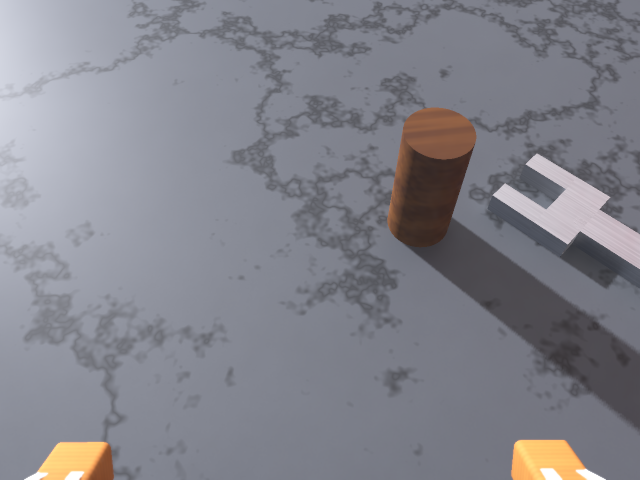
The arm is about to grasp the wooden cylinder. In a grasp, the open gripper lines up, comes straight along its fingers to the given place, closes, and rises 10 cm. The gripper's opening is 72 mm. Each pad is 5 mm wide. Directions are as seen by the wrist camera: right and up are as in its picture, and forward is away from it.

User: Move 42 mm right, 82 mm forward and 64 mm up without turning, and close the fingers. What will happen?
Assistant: It's held firmly, and lifts cleanly.
